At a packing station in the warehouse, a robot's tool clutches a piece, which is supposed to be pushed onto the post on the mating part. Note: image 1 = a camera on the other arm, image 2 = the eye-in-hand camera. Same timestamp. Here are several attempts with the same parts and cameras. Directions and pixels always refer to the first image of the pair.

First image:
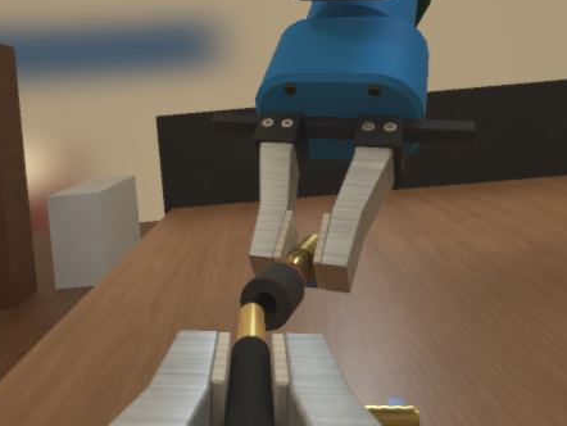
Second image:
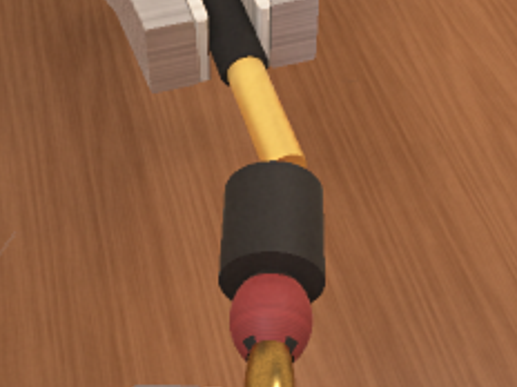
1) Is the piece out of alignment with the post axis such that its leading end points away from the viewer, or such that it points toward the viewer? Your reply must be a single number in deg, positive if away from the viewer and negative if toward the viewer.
-0.8
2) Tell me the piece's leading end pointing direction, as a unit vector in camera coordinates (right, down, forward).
[-0.32, 0.01, -0.95]
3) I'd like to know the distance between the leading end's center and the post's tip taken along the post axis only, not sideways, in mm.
4.3

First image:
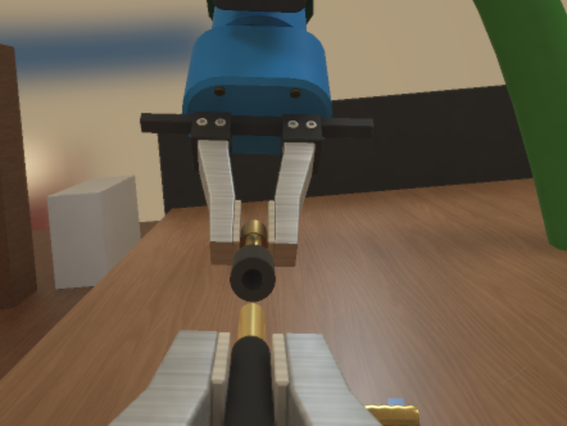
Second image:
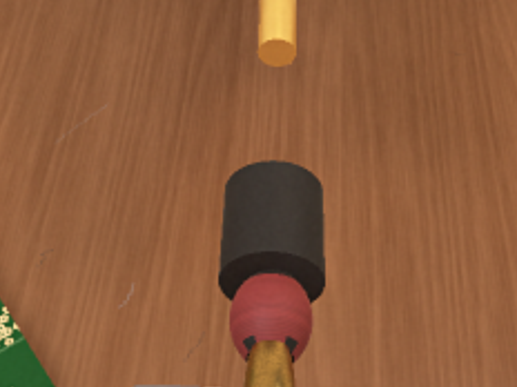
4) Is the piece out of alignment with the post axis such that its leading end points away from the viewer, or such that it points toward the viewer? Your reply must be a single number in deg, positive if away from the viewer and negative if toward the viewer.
0.0
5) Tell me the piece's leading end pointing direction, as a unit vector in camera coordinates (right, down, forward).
[0.00, 0.03, -1.00]
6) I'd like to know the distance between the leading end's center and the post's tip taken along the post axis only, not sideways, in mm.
28.7

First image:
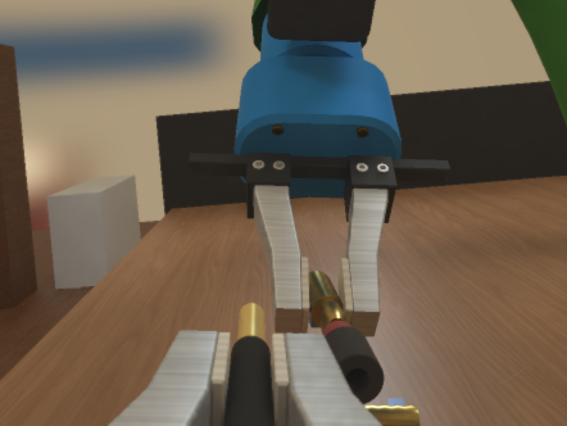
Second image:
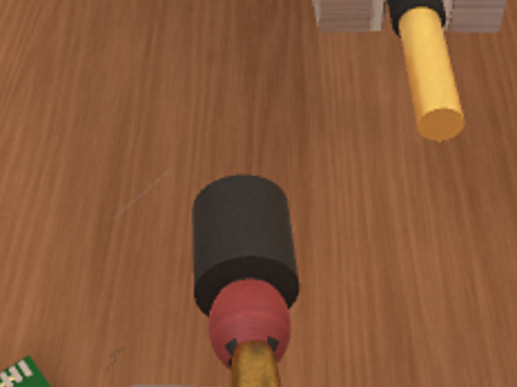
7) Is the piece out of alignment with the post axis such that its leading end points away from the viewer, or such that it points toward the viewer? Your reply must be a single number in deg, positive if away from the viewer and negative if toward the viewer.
4.8
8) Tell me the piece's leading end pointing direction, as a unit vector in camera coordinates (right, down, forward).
[0.06, 0.10, -0.99]
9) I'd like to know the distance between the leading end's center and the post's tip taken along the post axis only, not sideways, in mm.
0.8

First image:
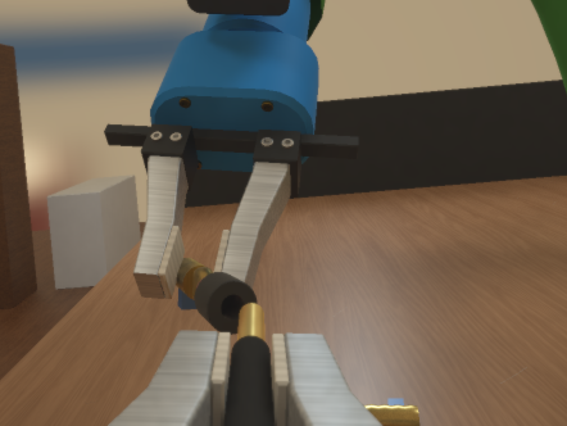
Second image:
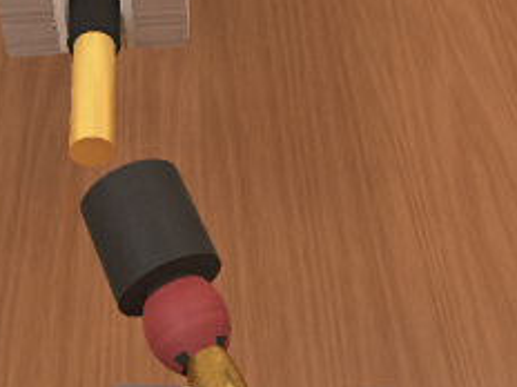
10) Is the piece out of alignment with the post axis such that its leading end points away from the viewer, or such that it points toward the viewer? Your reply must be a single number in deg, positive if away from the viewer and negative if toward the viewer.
-9.7
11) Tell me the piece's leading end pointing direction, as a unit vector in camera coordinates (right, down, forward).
[0.32, -0.11, -0.94]
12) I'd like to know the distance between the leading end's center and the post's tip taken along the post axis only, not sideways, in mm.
6.8

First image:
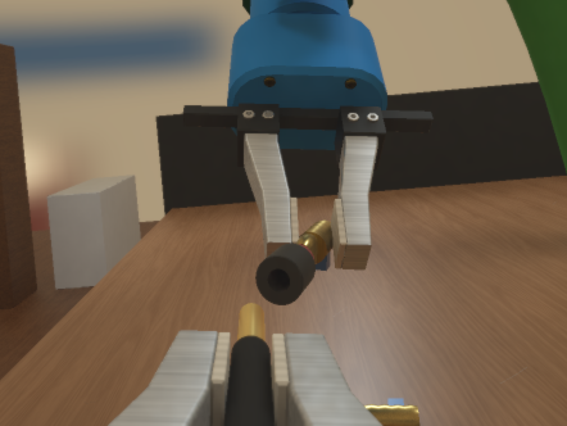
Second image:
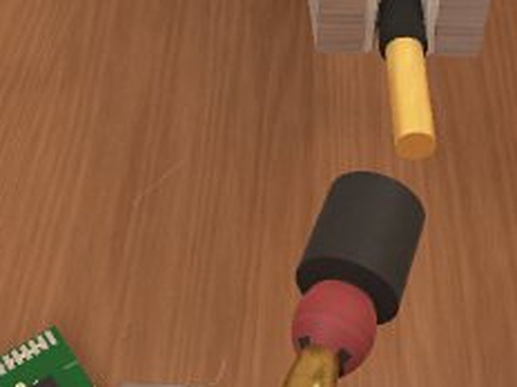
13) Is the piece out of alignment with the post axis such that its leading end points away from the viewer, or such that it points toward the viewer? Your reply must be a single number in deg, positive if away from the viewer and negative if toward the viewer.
-1.5
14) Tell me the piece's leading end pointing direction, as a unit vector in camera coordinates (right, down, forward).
[-0.33, 0.01, -0.94]
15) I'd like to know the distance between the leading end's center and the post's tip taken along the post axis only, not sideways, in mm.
14.8

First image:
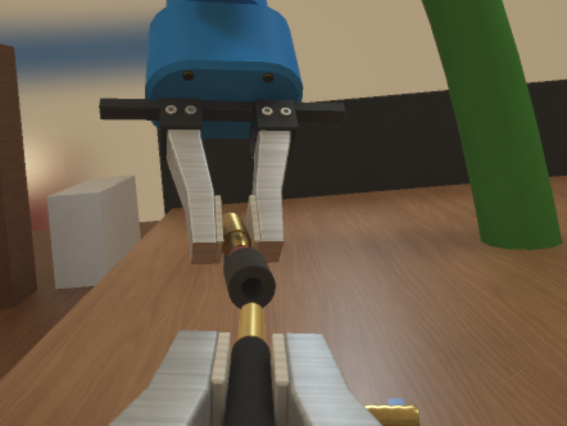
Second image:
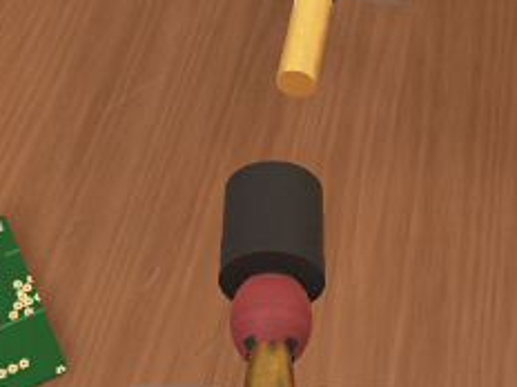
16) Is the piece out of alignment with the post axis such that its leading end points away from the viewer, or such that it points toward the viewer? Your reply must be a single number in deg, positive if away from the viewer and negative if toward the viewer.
4.4
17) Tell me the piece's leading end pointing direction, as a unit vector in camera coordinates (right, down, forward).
[0.15, 0.10, -0.98]
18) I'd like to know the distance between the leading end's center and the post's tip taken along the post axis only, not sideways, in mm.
20.4
